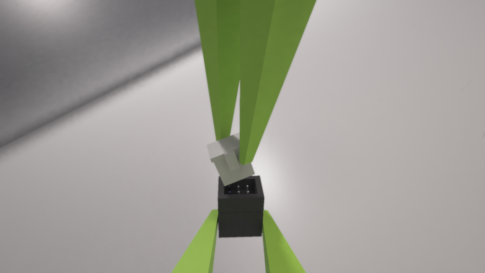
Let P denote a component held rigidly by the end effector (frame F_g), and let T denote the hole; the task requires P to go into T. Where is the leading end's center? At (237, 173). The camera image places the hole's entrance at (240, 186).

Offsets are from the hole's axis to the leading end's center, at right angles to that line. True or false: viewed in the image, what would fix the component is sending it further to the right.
True
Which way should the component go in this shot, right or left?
It should go right.
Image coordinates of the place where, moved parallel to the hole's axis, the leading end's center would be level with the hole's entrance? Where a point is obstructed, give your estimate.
(237, 185)
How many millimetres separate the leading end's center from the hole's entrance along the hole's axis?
7 mm
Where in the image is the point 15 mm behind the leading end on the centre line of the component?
(226, 146)
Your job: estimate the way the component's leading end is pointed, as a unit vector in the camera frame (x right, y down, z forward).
[0.28, 0.81, 0.52]
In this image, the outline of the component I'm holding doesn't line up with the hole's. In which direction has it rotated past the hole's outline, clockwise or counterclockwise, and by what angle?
Counterclockwise, 10°.
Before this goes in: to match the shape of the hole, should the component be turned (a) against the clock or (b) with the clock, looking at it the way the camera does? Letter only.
b
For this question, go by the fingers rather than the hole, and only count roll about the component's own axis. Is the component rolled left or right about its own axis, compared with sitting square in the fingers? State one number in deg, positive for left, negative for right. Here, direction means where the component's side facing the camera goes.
24
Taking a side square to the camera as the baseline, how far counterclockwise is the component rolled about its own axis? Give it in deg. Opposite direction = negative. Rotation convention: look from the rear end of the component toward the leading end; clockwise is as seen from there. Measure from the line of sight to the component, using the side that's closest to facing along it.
-1
